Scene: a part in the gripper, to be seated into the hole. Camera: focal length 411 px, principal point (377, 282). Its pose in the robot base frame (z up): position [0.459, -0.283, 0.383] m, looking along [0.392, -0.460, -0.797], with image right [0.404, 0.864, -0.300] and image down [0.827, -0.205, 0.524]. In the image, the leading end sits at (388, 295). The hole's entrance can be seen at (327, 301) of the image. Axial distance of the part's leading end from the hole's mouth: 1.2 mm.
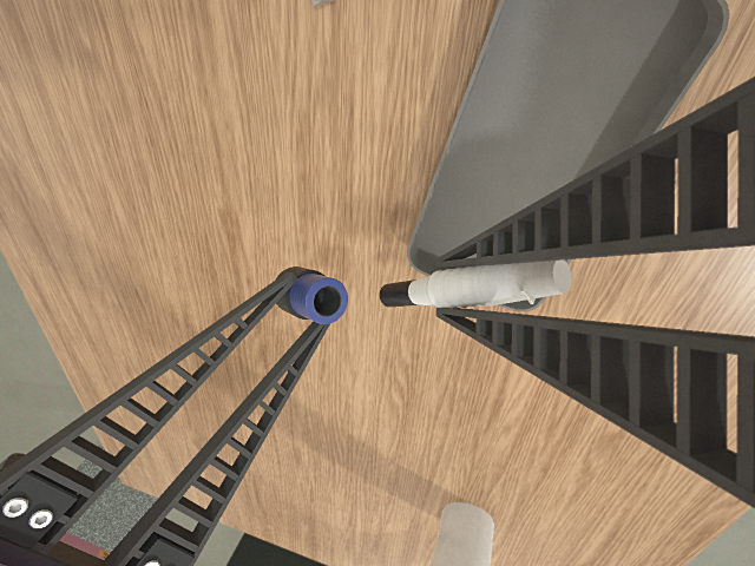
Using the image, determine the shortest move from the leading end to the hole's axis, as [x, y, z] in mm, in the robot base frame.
[-14.2, -13.9, 20.8]
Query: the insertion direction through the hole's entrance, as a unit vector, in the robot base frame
[0.00, -0.83, -0.56]
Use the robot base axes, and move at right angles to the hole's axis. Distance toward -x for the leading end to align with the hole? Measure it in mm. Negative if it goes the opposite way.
14.2
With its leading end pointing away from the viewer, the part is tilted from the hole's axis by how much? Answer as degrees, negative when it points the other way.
0
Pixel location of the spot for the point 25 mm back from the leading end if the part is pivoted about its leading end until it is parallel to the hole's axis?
(425, 305)
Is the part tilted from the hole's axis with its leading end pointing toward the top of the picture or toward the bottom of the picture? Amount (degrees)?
13° down
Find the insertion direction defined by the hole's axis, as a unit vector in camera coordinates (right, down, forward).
[-0.55, -0.12, 0.83]
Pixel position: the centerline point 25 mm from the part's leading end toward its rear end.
(428, 291)
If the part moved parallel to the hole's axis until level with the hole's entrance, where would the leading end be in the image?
(386, 295)
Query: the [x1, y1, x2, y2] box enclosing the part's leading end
[379, 284, 396, 306]
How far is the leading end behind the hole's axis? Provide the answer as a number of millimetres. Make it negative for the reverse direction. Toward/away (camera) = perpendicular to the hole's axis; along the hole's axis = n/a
27.2
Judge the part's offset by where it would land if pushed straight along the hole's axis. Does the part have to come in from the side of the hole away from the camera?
Yes
